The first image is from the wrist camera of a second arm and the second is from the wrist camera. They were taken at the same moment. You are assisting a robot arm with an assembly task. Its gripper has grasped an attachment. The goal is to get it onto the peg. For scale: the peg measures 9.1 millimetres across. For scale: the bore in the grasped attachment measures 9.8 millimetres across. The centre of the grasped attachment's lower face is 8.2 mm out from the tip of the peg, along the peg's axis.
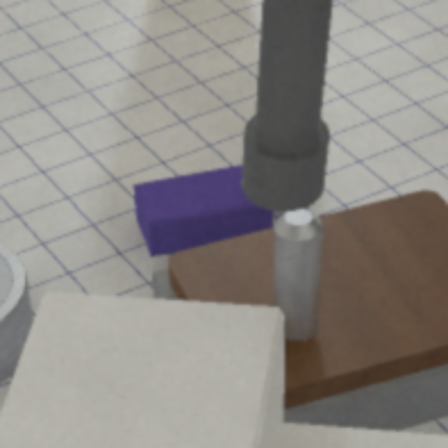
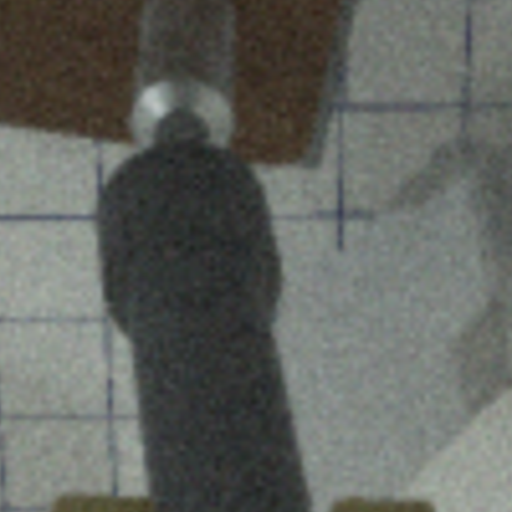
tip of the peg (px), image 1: [298, 217]
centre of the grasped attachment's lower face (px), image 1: [282, 185]
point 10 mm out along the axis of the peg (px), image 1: [299, 170]
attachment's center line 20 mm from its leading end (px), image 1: [290, 90]
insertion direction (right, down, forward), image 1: [0.05, 0.65, 0.76]
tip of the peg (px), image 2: [181, 134]
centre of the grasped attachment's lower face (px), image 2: [181, 215]
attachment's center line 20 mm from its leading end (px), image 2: [201, 337]
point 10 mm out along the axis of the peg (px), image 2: [178, 188]
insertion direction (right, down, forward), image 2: [0.02, -0.51, 0.86]
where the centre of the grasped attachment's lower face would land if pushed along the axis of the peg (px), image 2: [183, 170]
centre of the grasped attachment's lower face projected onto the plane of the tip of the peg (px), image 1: [282, 223]
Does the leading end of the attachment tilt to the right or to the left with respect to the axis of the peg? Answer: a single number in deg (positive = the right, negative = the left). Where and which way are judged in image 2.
-6
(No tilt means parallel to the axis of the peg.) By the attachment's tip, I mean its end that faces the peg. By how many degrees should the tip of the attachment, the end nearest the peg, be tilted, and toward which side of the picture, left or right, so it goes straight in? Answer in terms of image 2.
6° to the right
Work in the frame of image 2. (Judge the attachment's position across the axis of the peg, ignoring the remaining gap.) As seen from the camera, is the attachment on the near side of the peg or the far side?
far
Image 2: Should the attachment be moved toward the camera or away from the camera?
toward the camera
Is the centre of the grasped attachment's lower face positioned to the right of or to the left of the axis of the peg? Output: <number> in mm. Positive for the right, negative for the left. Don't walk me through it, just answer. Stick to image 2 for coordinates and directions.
0.4
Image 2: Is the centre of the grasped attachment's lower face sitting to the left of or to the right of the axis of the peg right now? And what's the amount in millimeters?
right, 0.4 mm
